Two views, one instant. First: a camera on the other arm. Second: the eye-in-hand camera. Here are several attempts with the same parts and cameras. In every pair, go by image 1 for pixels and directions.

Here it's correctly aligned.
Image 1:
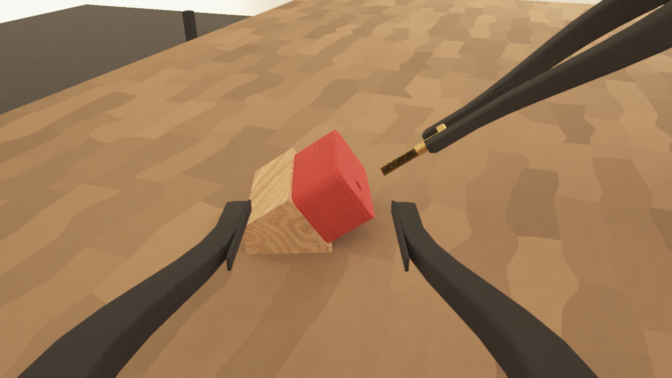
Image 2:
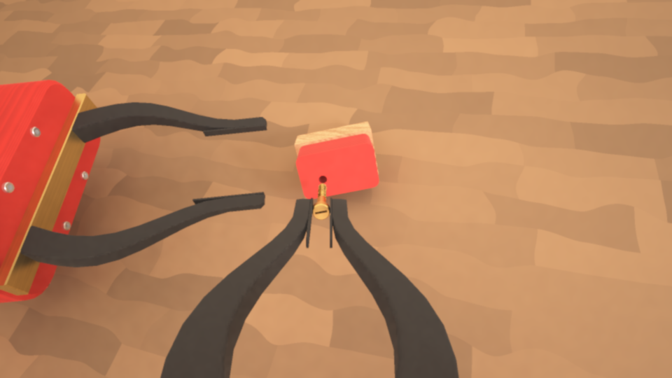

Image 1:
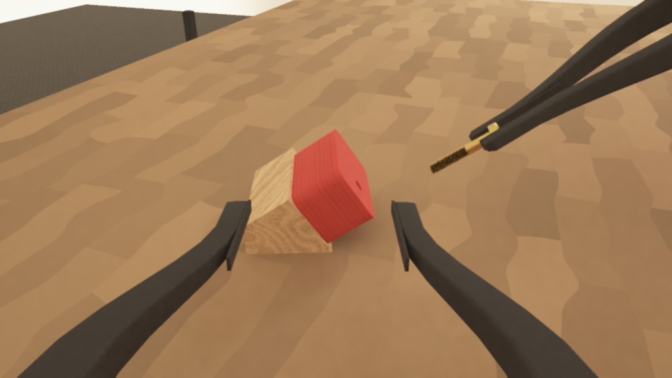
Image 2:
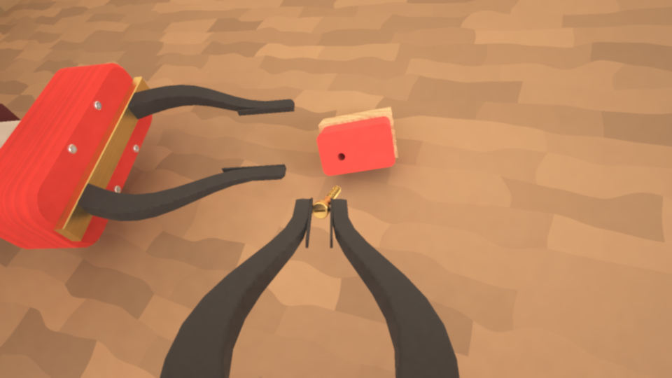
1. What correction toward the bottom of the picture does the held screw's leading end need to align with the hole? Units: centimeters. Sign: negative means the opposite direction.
-0.8
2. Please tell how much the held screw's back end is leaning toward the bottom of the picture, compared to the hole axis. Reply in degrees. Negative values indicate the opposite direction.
+1.1
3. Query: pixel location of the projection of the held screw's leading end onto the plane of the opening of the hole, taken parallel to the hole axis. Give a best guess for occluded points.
[371, 204]

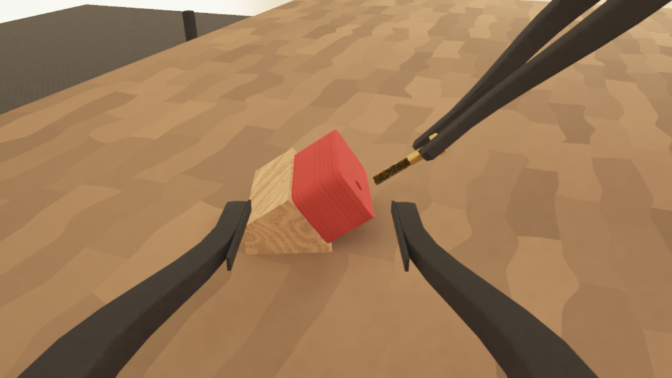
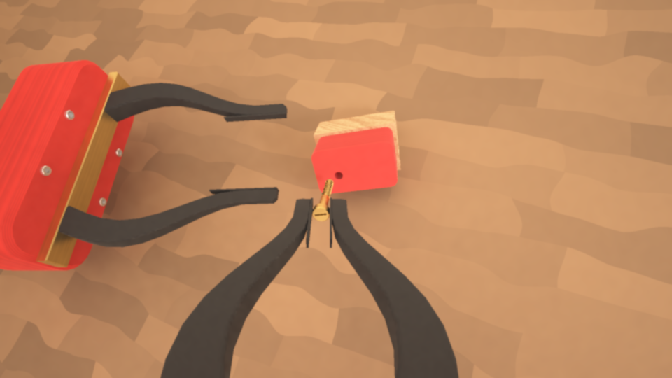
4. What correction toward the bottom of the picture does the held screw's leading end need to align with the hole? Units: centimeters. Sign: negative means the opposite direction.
-0.1
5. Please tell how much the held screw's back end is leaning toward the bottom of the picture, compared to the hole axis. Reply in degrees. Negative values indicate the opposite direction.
+0.4
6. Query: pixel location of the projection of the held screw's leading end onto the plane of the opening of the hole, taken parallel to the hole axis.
[359, 190]

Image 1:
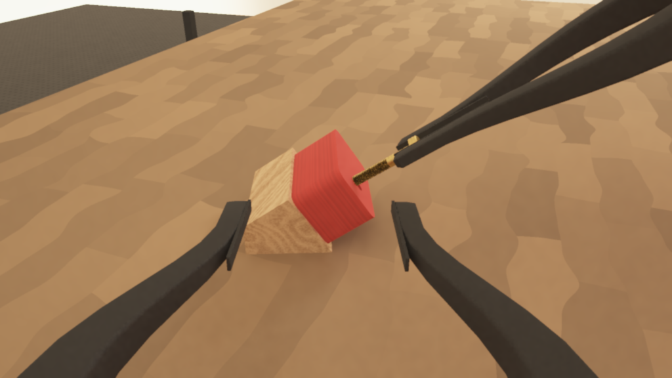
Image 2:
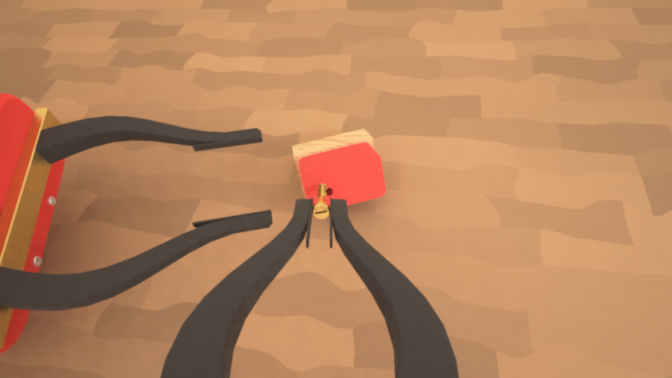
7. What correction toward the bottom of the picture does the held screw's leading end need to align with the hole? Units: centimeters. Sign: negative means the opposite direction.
+0.2
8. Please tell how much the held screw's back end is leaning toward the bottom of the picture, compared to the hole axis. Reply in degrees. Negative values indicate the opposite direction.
+1.8
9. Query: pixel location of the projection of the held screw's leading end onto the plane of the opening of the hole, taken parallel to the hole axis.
[353, 181]

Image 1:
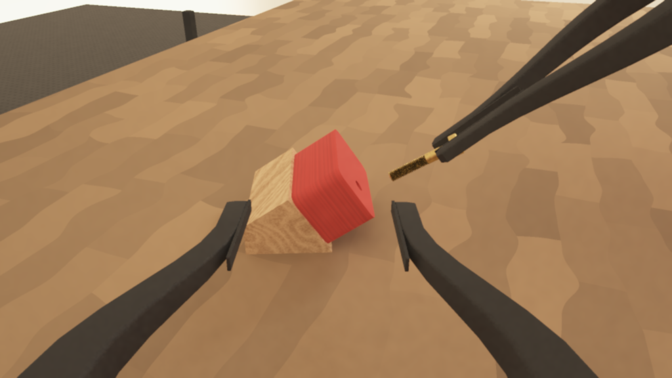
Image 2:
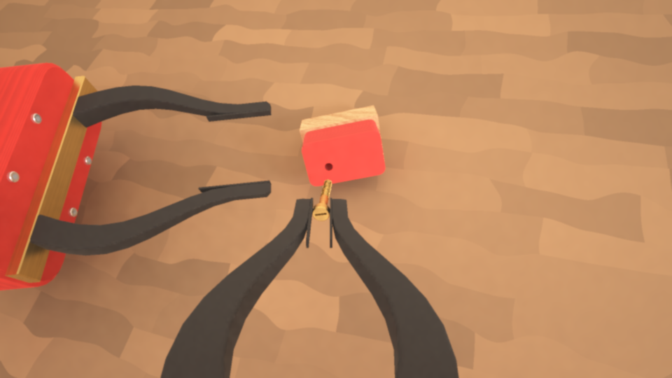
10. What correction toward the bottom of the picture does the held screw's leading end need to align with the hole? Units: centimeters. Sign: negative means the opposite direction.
-0.3
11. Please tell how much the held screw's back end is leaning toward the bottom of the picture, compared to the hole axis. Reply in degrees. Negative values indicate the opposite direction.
+4.0
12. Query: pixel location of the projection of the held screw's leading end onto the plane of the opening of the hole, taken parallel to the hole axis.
[363, 192]
